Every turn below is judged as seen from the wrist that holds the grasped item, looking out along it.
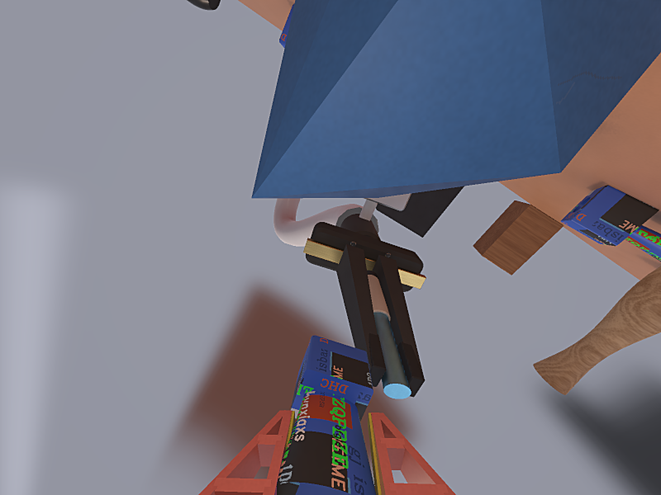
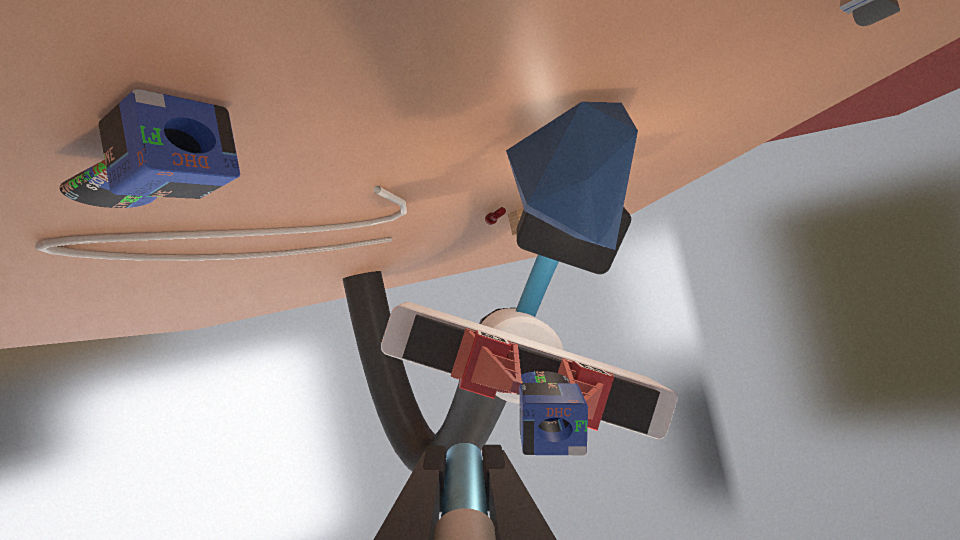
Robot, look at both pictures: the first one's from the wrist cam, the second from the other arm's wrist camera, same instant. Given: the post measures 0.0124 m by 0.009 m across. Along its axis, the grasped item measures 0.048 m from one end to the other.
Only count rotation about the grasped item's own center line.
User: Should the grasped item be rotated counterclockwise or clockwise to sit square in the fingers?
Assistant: counterclockwise
